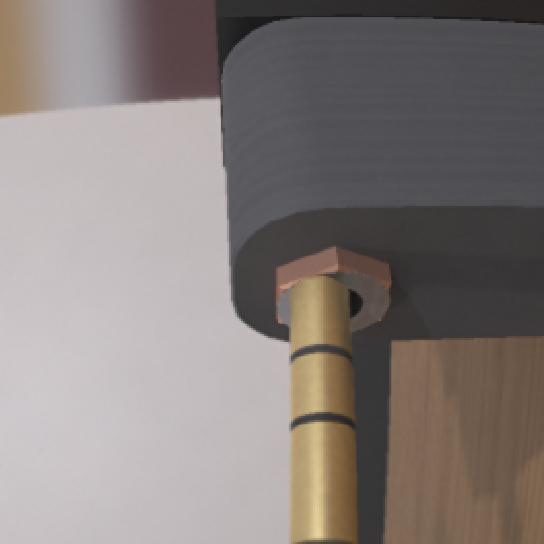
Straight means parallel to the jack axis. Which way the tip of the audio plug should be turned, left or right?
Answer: It should be turned to the left.

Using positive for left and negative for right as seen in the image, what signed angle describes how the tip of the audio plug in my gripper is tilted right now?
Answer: -4°

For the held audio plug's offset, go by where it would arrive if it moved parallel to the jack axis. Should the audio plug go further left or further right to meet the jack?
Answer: right

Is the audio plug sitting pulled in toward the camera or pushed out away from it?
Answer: Pulled in toward the camera, 4.3 mm.
